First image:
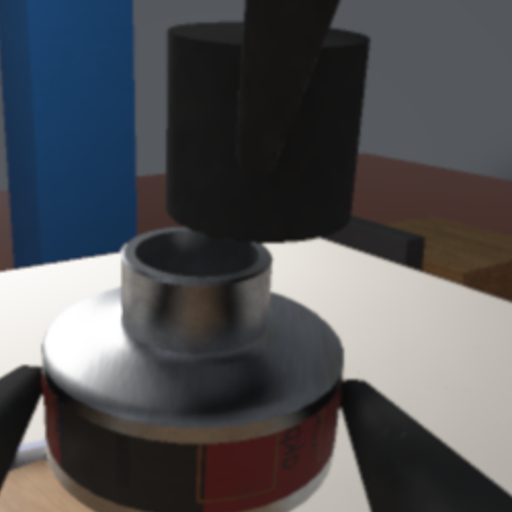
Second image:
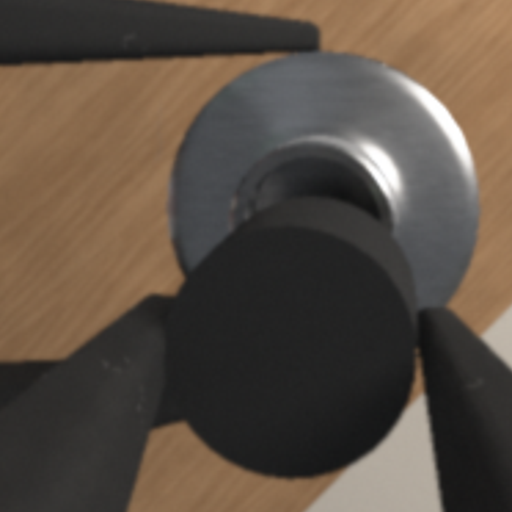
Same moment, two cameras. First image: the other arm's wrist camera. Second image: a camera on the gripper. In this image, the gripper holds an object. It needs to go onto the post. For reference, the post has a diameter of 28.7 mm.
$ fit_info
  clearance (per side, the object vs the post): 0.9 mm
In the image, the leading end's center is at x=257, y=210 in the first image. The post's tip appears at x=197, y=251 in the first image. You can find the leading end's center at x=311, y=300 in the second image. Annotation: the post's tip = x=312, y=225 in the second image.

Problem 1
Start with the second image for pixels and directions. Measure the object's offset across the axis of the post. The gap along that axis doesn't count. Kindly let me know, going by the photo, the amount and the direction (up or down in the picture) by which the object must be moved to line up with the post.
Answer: Up, 10.9 mm
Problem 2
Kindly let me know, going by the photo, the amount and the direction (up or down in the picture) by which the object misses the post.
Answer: Down, 10.9 mm
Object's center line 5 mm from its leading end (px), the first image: x=259, y=184
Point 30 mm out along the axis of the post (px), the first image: x=202, y=91
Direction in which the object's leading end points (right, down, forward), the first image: [-0.04, 0.92, 0.39]
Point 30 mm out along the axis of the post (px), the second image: x=292, y=258
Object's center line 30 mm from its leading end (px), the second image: x=290, y=350
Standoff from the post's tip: 8.7 mm
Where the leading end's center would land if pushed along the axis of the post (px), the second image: x=316, y=289
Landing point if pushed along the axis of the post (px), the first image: x=255, y=253
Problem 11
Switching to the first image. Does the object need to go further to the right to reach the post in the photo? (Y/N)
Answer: N
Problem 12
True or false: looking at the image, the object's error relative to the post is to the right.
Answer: True
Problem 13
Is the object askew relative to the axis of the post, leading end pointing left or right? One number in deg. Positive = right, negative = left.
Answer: 0
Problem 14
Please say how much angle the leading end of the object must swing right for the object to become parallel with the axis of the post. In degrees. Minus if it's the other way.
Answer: 0
